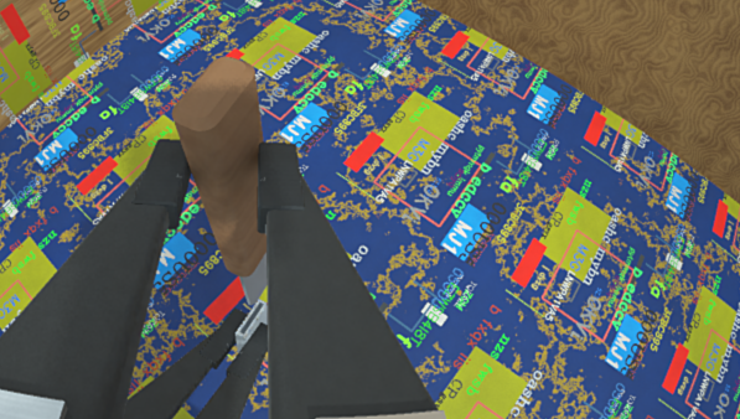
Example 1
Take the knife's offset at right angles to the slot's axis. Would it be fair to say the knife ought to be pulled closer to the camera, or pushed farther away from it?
pulled

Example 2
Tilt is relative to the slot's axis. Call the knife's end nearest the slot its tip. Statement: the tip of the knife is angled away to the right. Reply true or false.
true

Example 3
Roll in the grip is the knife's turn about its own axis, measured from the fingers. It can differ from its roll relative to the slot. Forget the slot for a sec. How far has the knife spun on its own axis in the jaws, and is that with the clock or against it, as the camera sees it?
29 degrees with the clock

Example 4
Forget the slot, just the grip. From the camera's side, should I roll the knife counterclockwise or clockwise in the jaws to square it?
counterclockwise

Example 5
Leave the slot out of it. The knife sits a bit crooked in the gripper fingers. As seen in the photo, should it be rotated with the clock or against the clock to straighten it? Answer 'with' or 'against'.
against

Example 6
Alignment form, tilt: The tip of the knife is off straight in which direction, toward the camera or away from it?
The tip is off straight by 8° away from the camera.

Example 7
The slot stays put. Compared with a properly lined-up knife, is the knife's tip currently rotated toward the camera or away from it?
The tip is rotated 8° away from the camera.

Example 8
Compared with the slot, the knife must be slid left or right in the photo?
Left
